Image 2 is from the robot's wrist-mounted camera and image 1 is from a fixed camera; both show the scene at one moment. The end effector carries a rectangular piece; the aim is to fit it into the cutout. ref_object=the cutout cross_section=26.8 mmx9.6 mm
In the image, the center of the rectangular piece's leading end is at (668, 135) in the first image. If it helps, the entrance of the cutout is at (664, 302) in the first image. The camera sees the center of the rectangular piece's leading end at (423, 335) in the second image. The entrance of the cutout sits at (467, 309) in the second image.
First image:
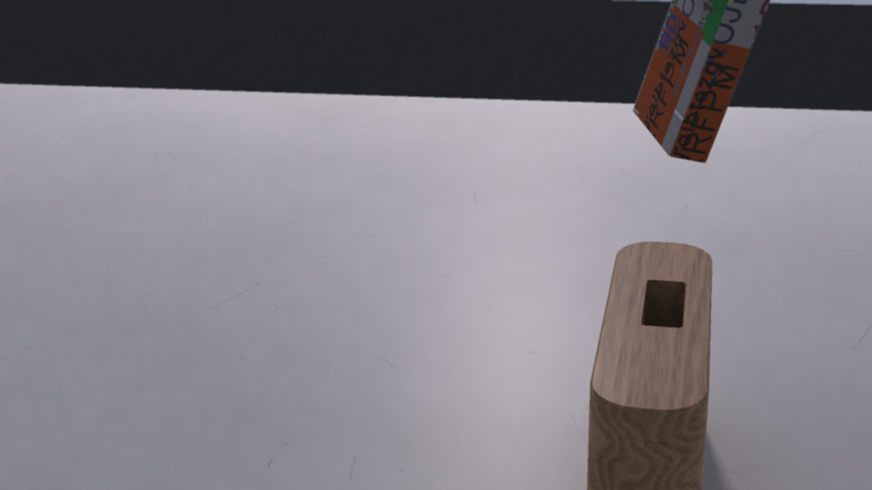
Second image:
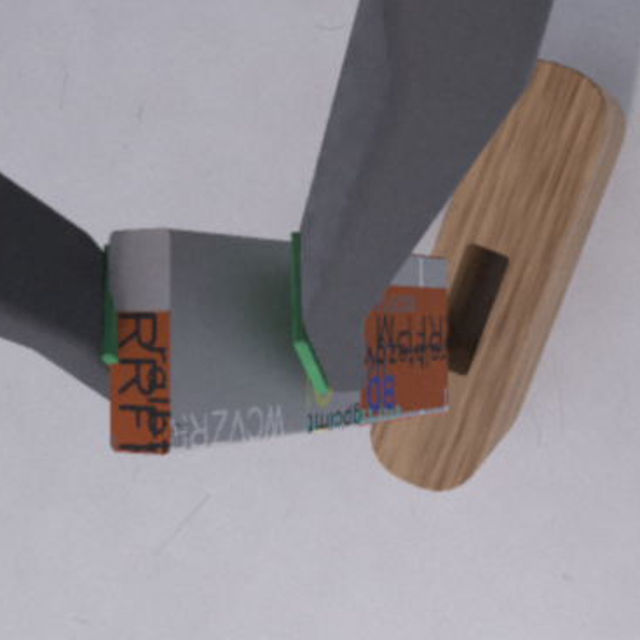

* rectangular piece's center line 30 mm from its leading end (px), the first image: (714, 12)
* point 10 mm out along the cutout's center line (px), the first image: (666, 264)
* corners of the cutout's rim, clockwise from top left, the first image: (647, 279), (686, 281), (682, 328), (640, 325)
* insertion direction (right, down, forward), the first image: [0.02, 0.93, 0.38]
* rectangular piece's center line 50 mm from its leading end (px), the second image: (236, 339)
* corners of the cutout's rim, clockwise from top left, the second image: (467, 240), (511, 257), (466, 377), (424, 360)
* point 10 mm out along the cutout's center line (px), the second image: (456, 315)
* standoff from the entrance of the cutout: 42.6 mm
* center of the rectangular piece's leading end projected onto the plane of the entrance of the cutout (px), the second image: (473, 307)
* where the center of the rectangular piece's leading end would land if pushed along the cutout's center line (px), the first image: (659, 304)
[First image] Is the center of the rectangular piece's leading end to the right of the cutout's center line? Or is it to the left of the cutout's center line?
left
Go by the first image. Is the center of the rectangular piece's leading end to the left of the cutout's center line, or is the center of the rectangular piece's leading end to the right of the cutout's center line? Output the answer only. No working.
left
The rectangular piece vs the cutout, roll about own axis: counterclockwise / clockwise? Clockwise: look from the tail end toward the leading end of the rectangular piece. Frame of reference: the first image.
counterclockwise
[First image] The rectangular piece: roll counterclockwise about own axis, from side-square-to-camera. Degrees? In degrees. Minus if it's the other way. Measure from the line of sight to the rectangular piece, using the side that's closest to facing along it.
+27
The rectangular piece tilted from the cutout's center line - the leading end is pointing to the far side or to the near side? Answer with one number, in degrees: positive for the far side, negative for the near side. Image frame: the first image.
+1
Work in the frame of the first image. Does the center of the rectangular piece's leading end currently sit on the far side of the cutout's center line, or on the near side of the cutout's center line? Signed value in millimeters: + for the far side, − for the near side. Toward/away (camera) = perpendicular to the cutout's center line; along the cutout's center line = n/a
-1.0
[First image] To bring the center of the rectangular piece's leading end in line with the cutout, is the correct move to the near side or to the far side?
far side
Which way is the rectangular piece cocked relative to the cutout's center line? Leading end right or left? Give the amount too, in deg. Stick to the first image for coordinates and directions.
left, 17 degrees
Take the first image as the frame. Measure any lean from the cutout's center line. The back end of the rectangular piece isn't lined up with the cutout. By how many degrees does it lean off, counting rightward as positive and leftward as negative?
+17°
